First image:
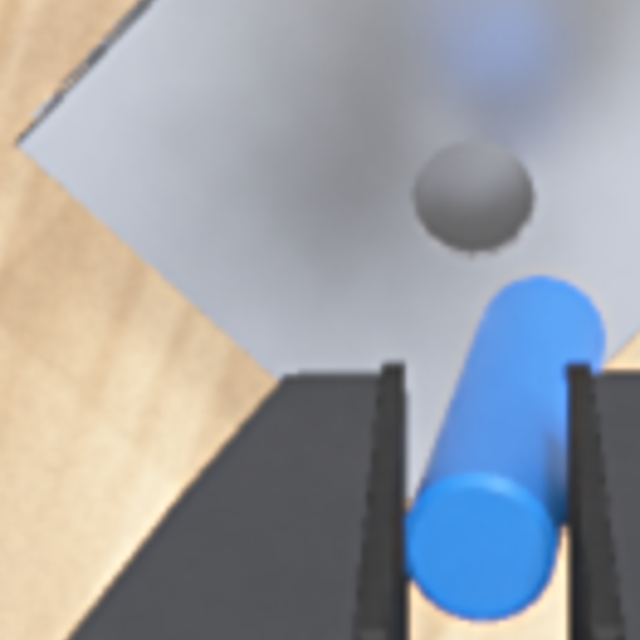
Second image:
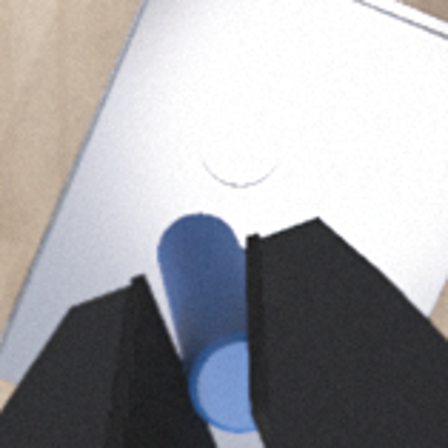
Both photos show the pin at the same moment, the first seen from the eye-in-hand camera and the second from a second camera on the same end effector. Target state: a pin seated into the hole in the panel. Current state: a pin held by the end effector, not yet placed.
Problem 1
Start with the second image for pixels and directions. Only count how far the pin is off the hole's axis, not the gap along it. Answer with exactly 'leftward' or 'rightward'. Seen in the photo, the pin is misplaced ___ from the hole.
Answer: leftward
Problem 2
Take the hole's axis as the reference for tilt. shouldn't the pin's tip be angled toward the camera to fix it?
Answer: yes
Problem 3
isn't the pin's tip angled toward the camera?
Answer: no
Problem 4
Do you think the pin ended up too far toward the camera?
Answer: No
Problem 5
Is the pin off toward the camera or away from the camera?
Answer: away from the camera
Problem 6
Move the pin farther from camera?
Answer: No
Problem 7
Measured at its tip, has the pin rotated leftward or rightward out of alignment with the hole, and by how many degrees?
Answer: Leftward, 7°
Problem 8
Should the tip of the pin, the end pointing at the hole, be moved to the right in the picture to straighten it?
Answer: Yes
